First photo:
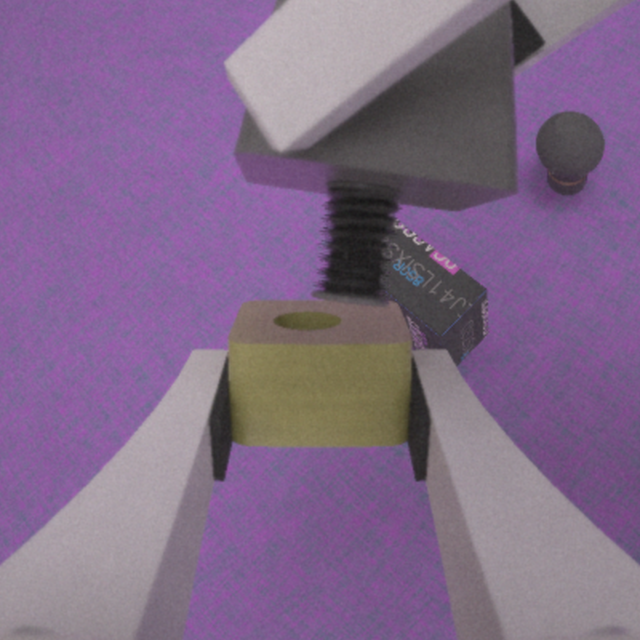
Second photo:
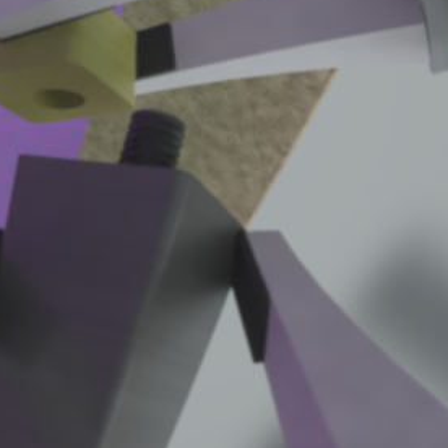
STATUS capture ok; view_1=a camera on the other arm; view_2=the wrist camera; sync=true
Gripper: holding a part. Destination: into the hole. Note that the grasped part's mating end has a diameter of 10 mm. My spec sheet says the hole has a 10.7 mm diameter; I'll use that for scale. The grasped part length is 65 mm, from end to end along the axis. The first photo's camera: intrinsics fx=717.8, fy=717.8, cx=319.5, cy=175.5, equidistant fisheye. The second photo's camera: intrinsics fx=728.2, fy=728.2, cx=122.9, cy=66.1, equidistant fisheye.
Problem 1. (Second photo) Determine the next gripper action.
Swing the part's rear end 14° to the right, pivoting on its tip. Shift the part 18.5 mm to the left and 15.7 mm away from the viewer. Then guide it straight in.
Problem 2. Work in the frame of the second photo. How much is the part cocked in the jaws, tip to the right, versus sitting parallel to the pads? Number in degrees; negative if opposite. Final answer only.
15
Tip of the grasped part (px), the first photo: (349, 301)
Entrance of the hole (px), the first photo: (307, 320)
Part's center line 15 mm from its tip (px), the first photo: (365, 179)
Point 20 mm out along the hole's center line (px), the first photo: (307, 192)
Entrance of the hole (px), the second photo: (58, 99)
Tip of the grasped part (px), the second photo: (159, 120)
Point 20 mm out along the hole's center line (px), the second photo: (52, 200)
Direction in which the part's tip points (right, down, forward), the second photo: [0.26, -0.87, 0.42]
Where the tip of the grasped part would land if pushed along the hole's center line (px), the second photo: (160, 71)
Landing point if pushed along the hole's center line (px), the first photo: (348, 372)
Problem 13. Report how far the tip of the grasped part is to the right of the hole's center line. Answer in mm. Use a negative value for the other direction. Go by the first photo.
5.7
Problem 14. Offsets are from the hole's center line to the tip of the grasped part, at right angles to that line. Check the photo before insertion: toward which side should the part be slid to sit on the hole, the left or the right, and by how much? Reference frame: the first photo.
The left, 5.7 mm
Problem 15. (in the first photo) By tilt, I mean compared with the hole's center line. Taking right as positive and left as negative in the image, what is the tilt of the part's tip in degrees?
-8°
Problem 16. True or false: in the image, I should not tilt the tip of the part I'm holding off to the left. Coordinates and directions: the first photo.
True
